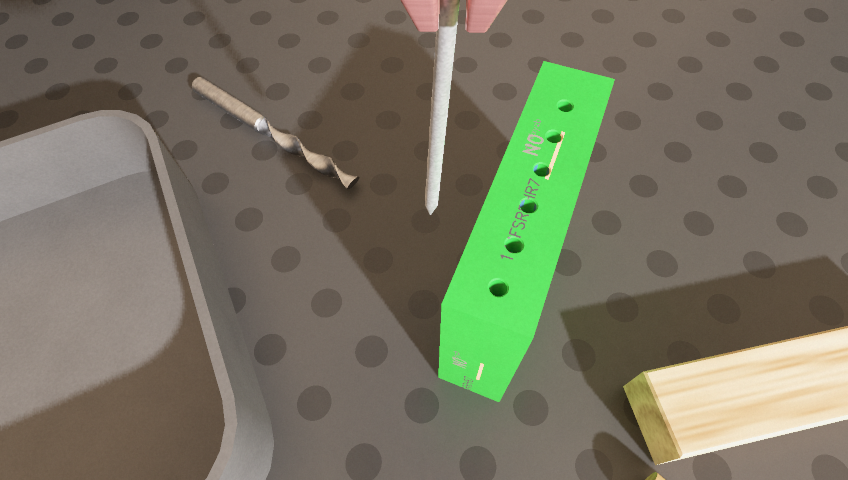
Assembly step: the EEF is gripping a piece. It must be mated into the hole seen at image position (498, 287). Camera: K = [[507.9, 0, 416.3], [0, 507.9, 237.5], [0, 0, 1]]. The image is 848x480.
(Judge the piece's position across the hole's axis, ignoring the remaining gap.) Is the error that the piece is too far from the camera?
Yes

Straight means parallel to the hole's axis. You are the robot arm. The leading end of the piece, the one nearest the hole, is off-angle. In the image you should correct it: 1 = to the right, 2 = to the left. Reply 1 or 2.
1

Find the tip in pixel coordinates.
(430, 214)

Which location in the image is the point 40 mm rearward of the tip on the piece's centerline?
(445, 35)

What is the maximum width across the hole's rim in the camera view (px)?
18 px

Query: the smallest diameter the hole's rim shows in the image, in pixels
16 px

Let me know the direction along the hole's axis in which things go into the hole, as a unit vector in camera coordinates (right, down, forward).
[0.03, 0.50, 0.87]

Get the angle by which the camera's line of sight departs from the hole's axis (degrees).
25°

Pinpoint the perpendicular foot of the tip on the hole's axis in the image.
(501, 274)

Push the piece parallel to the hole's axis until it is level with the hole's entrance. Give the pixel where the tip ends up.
(430, 228)

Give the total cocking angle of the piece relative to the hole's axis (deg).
3°
